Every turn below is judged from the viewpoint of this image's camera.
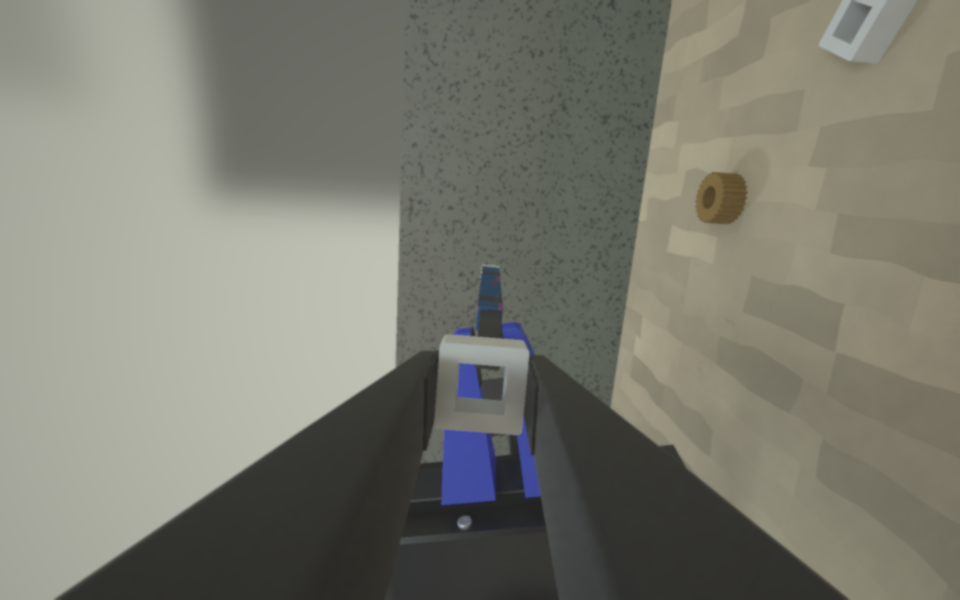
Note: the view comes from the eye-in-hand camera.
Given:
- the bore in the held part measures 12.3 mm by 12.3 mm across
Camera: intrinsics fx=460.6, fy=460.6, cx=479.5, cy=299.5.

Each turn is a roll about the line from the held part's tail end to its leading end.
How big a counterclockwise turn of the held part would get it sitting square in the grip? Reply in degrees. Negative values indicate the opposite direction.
2
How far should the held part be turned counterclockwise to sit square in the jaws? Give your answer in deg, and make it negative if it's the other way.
2
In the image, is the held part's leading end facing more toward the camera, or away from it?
away
